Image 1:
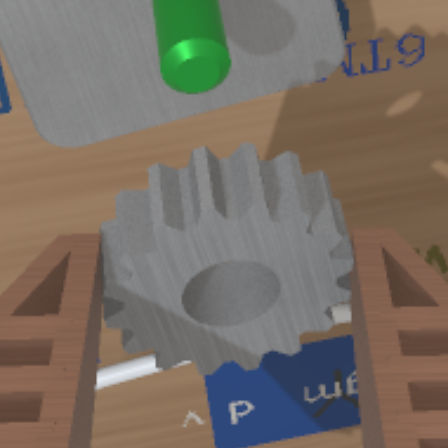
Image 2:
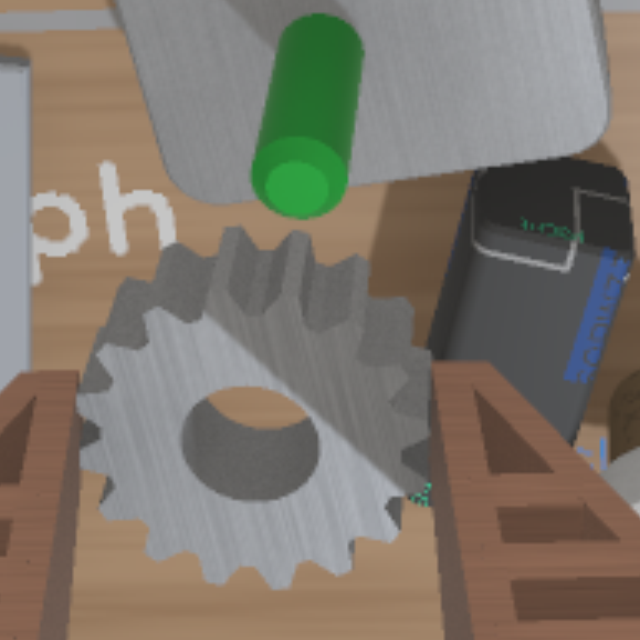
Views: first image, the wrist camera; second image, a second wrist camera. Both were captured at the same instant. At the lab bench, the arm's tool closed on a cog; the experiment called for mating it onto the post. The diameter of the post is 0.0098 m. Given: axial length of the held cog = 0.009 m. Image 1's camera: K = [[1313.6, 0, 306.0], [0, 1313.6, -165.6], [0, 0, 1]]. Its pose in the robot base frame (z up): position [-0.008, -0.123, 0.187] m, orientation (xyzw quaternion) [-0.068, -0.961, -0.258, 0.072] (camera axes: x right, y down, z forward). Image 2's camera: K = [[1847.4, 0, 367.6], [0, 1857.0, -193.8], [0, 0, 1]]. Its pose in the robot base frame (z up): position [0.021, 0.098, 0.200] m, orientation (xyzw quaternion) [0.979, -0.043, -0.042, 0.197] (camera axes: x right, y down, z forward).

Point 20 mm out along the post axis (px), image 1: (213, 178)
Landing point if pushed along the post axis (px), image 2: (296, 182)
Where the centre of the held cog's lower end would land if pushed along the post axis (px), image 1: (197, 78)
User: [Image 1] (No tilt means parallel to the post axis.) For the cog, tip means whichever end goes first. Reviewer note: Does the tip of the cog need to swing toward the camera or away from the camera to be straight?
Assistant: The tip needs to swing 3.1° away from the camera.
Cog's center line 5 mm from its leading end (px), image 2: (256, 411)
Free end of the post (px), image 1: (197, 74)
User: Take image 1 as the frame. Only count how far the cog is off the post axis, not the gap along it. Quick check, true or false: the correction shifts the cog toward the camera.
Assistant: True
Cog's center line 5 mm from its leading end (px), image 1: (226, 264)
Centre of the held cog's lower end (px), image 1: (221, 231)
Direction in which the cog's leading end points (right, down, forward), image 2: [0.06, -0.34, 0.94]
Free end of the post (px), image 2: (297, 188)
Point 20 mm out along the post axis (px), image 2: (274, 319)
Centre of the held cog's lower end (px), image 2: (263, 373)
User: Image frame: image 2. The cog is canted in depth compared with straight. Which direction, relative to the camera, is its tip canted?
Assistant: Away from the camera
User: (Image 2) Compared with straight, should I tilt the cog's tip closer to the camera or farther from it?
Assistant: Closer to the camera.
